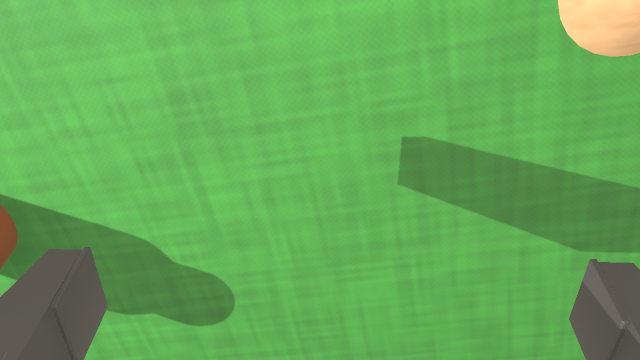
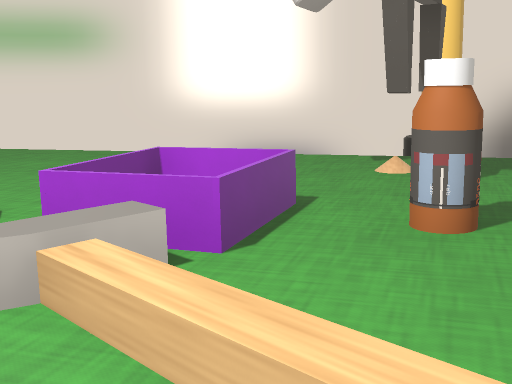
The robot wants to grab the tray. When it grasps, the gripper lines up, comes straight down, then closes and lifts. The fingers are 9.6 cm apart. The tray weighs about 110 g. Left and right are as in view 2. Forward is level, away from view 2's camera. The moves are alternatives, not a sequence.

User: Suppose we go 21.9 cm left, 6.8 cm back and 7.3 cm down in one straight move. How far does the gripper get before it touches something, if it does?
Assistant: About 22.7 cm

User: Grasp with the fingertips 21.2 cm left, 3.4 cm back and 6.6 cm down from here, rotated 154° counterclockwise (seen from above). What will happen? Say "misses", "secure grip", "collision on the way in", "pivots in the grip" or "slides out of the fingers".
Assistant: slides out of the fingers

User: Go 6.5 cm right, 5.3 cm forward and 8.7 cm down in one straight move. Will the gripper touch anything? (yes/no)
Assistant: yes
